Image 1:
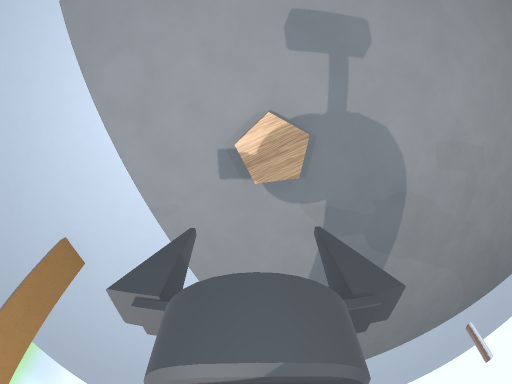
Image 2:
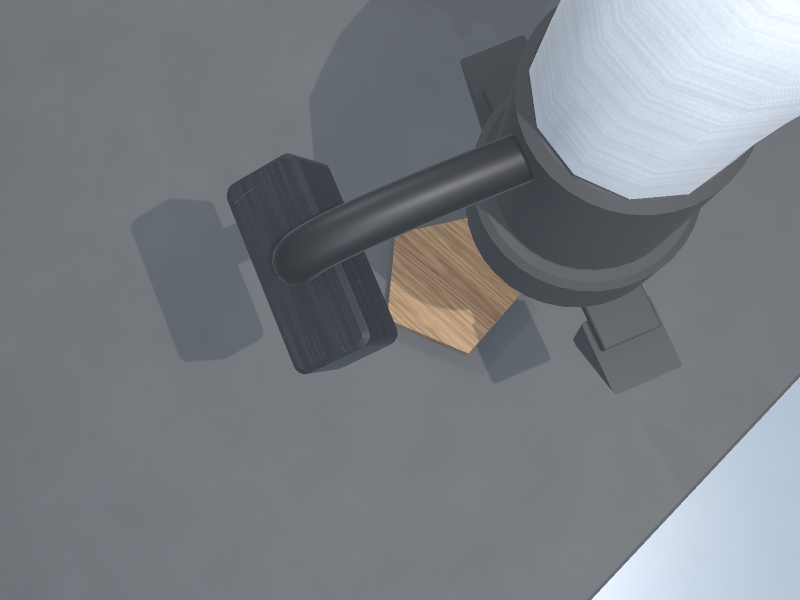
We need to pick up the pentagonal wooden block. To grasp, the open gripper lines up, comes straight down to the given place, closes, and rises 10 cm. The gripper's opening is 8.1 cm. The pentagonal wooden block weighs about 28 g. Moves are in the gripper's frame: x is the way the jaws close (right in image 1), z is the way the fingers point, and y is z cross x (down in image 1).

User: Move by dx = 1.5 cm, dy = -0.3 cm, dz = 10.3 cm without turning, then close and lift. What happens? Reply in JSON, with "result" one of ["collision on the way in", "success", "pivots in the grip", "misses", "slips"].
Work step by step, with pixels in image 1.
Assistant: Open fingertips: (230, 174) and (306, 174)
Their height above the table: 0.9 cm
Way in: clear.
The fingers overlap it by 0.4 cm from their tips.
Width at the pads: 5.1 cm
Once gripped, the pads press on it about 20° from head-on.
Weight: about 28 g
Center of mass: (273, 149), 2.6 cm horizontally from the middle of where it's gripped
The pads can hold that.
Answer: {"result": "success"}
